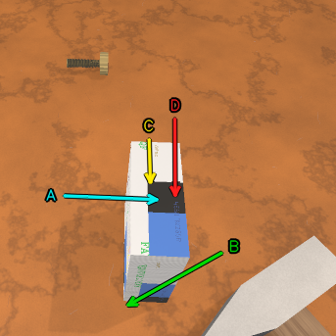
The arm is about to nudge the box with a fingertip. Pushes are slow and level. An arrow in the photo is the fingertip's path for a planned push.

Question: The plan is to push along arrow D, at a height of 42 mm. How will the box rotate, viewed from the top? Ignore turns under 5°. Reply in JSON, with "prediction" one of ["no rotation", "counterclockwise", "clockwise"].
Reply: {"prediction": "clockwise"}

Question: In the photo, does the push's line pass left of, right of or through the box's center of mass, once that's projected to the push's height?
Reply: Right of it

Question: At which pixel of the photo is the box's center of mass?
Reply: (149, 226)

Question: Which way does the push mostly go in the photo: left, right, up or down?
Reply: down

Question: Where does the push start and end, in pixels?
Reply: From (174, 119) to (175, 195)
